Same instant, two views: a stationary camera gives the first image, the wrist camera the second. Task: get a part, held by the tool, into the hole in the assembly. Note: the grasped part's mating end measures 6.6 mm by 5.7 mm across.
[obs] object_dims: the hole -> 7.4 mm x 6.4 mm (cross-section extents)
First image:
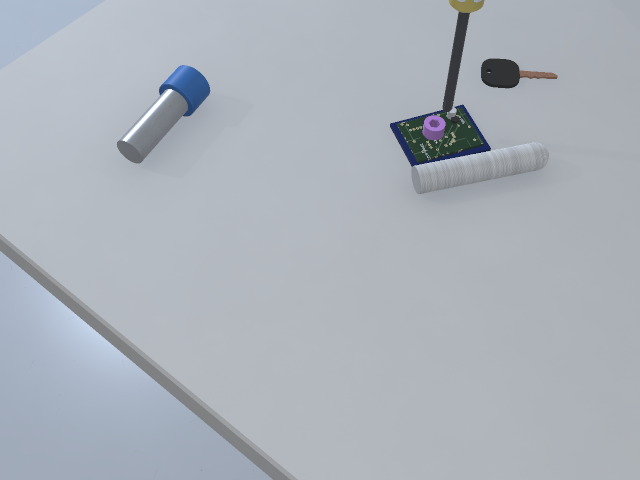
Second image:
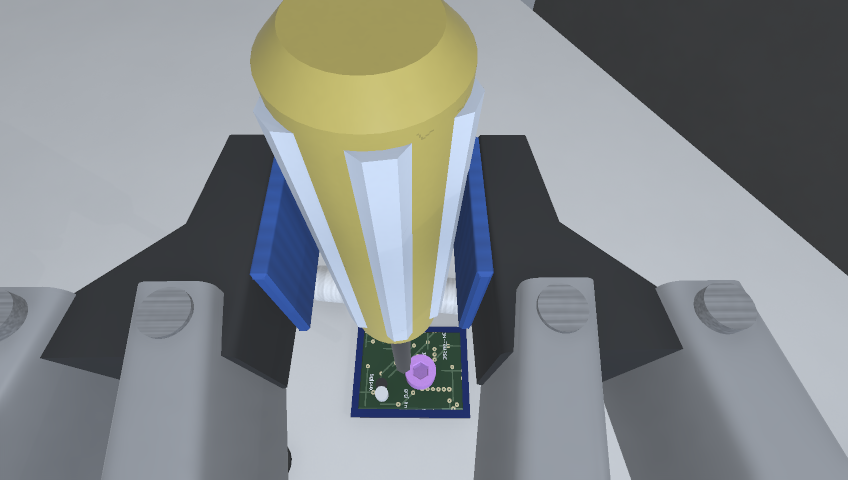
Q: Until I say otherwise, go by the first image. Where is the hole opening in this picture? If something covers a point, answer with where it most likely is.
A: (434, 123)
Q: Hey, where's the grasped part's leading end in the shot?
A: (447, 109)
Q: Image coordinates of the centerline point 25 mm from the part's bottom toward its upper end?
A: (452, 80)
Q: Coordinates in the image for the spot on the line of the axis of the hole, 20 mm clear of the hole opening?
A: (438, 101)
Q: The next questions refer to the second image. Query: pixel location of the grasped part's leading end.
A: (403, 366)
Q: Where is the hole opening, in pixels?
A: (420, 370)
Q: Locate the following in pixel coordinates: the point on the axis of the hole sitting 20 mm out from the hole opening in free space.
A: (421, 360)
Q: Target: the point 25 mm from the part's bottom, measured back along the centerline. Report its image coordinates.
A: (402, 354)
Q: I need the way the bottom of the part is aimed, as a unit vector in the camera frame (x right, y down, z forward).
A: [-0.02, 0.46, 0.89]
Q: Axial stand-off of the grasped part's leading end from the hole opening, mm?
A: 10.6 mm
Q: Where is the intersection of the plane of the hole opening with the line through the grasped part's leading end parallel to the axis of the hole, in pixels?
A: (404, 370)
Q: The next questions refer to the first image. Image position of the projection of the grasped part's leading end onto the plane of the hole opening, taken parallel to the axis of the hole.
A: (444, 120)
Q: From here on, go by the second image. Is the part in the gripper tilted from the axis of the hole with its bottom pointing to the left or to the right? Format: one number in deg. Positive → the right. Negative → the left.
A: 0
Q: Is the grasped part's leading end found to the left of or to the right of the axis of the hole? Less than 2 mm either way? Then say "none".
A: Left
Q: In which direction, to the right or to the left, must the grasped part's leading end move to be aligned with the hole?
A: Right
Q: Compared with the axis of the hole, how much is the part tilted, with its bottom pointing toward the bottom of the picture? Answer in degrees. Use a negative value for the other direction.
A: -1
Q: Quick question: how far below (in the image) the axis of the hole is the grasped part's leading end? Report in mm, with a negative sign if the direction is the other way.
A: 0.3
